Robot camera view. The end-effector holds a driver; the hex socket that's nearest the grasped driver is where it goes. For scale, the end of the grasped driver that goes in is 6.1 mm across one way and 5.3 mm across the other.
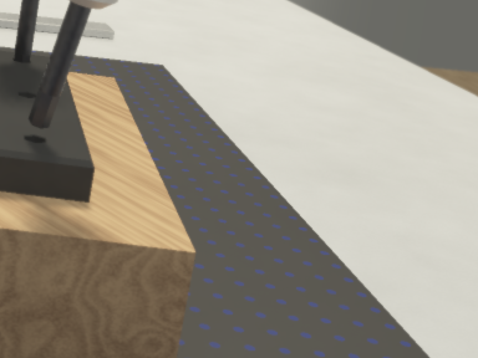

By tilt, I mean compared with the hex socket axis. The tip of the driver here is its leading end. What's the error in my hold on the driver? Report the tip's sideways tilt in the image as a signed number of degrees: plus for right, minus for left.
-10°
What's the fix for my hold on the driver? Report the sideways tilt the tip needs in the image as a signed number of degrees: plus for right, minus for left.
10°
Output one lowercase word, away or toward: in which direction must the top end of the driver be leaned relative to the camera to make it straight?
away
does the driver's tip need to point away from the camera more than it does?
no
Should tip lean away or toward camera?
toward
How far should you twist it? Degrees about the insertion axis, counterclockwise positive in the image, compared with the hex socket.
-14
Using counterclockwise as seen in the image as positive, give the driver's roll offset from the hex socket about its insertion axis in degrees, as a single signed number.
14
